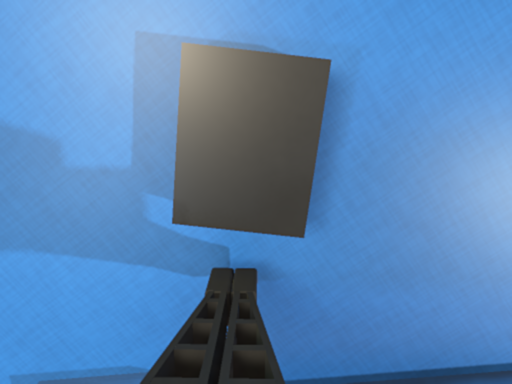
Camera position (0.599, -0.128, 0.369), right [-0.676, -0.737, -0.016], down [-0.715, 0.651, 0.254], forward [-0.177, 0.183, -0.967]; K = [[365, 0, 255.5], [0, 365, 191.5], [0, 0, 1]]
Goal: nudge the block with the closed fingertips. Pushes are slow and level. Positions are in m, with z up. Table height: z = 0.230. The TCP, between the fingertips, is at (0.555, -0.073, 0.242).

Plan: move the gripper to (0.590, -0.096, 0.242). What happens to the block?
It slides, and turns clockwise by about 10° (seen from above).
